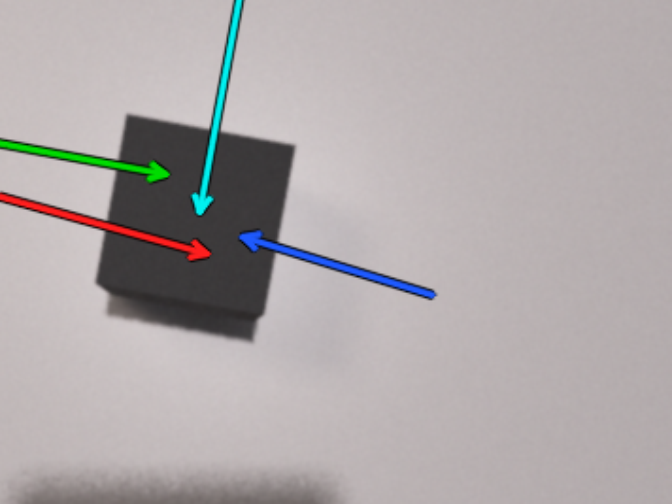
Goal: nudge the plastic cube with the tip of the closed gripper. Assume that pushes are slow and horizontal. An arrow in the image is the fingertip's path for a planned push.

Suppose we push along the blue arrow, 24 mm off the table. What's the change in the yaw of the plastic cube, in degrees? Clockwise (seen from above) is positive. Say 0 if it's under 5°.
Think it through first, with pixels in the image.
The push goes from (432, 294) to (242, 236).
In the image, it goes mostly left.
The center of mass is at (195, 226).
The push's line passes through the center of mass.
Pushing left, through the center of mass, slides it with almost no turn.
Answer: 0
